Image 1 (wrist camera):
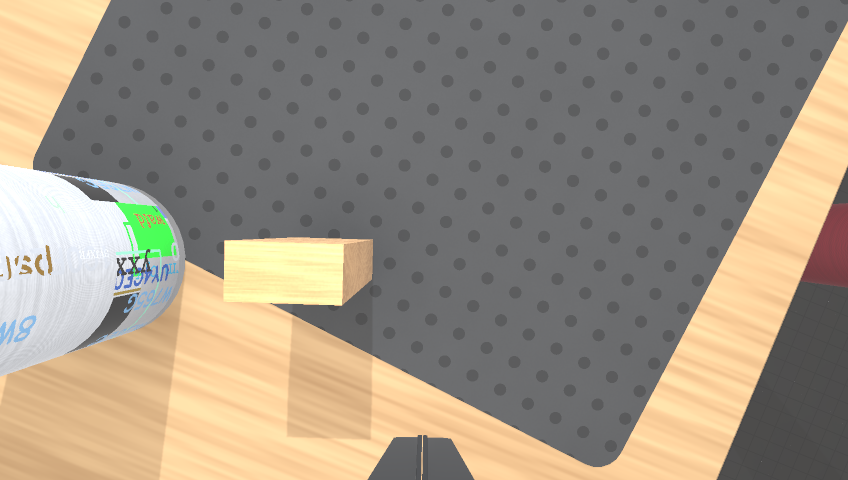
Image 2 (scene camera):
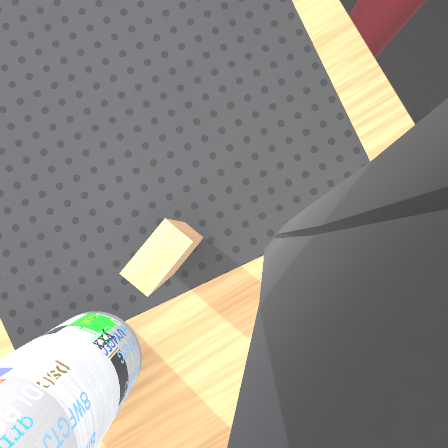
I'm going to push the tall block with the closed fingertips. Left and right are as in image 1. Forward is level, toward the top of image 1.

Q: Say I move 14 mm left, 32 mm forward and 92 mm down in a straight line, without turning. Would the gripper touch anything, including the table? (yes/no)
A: yes
